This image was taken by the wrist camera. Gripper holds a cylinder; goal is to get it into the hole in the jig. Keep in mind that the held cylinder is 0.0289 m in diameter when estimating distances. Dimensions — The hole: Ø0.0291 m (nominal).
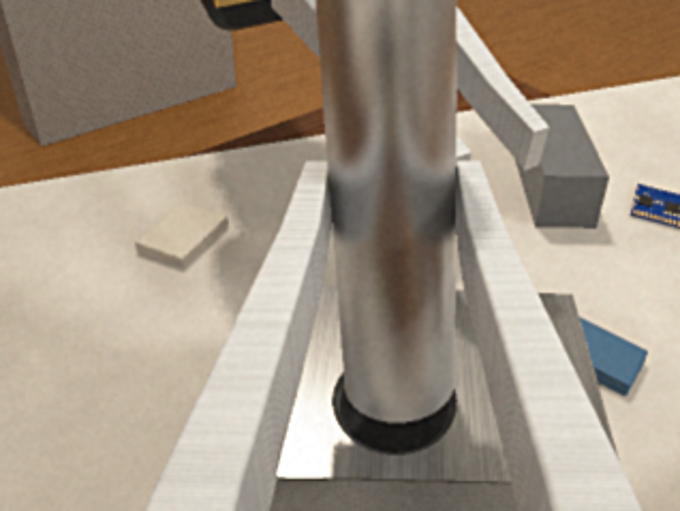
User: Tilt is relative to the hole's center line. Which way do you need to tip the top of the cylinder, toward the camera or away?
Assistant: toward
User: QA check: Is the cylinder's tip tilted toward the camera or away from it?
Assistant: The tip is tilted 8.9° toward the camera.
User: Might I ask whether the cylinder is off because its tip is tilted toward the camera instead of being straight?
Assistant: Yes
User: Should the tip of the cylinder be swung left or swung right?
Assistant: It should be swung left.
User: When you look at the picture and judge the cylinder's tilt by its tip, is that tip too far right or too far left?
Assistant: The tip is too far right.
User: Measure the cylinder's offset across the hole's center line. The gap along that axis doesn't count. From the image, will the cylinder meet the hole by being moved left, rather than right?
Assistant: Yes
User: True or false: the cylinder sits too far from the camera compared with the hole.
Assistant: True
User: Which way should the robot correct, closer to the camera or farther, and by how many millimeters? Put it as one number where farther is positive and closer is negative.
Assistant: -2 mm
